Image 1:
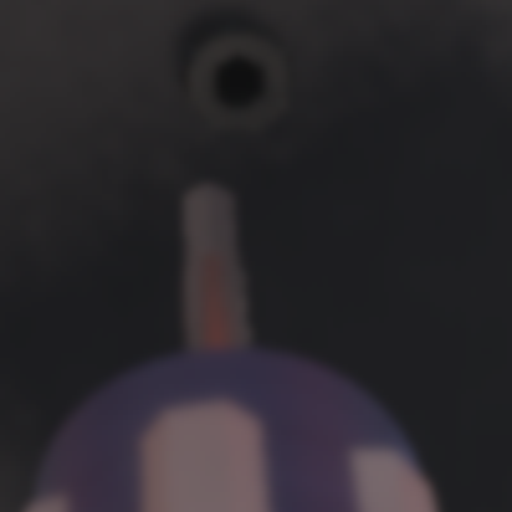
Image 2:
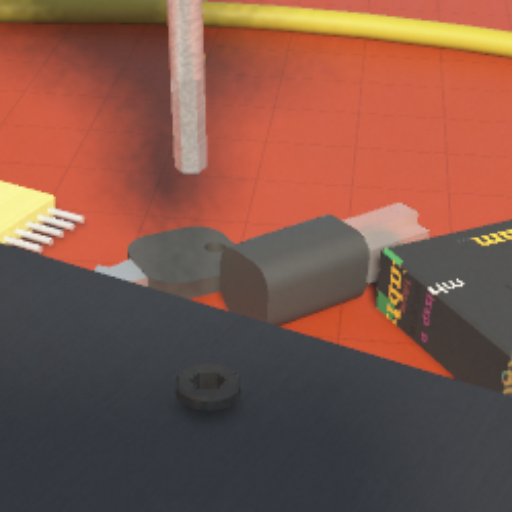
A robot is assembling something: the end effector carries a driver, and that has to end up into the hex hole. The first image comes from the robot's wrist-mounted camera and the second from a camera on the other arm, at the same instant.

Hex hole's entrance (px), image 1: (238,82)
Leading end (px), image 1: (208,206)
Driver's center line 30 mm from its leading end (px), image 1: (224,453)
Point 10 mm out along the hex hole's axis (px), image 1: (239,125)
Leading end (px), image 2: (190,167)
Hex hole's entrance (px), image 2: (208,379)
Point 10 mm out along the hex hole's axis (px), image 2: (208,304)
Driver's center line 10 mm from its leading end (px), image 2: (187,74)
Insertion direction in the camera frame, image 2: [-0.02, 0.77, 0.64]
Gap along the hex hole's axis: 26 mm
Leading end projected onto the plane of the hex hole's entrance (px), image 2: (192,375)
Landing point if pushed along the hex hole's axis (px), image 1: (209,84)
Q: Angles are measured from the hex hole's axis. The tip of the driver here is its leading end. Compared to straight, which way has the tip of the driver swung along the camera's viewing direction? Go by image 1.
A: Toward the camera
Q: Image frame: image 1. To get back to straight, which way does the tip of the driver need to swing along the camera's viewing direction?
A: Away from the camera
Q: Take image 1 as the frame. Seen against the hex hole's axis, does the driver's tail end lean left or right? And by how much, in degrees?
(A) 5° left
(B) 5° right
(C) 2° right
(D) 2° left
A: C
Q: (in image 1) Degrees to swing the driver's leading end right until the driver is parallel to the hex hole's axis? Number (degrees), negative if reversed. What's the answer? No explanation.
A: 2
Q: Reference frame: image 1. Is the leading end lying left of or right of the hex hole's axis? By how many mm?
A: Left, 2 mm
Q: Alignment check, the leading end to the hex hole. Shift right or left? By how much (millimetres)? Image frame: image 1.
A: Right, 2 mm
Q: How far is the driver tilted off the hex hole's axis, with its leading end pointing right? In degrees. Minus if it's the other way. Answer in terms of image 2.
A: 1
